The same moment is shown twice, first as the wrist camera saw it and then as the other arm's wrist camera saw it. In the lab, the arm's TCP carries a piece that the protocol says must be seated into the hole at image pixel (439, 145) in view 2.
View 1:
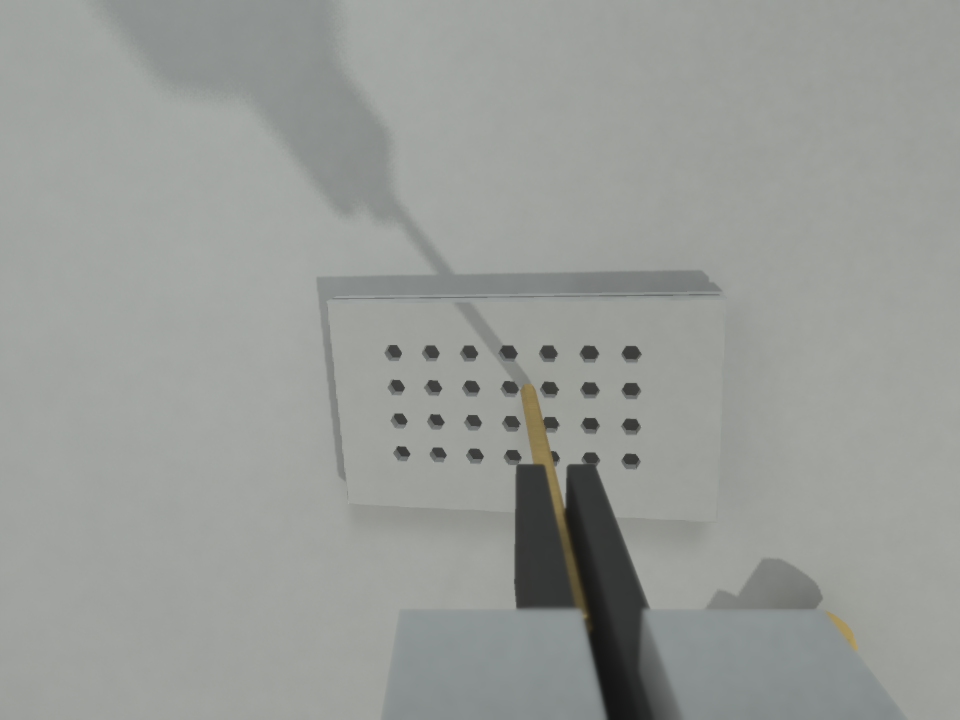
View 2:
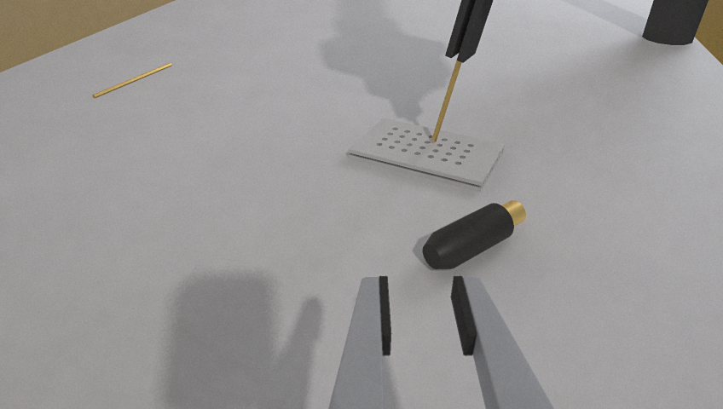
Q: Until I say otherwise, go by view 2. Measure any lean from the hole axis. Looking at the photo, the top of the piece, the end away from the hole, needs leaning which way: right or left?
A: left

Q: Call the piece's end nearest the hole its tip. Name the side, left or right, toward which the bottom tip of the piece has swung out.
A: left

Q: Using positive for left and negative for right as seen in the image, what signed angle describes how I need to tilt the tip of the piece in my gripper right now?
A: -11°

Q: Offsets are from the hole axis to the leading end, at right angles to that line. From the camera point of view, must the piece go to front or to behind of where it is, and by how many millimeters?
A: To front, 1.8 mm

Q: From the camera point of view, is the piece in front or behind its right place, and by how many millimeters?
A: Behind, 1.8 mm

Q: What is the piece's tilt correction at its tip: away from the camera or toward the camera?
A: The tip needs 3° toward the camera.

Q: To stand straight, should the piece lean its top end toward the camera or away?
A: away

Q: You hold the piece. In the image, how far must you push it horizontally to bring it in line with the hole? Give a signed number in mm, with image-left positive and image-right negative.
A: -3.9 mm

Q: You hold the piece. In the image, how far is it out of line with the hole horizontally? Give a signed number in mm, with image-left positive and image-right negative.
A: +3.9 mm

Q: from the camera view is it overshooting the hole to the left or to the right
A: to the left
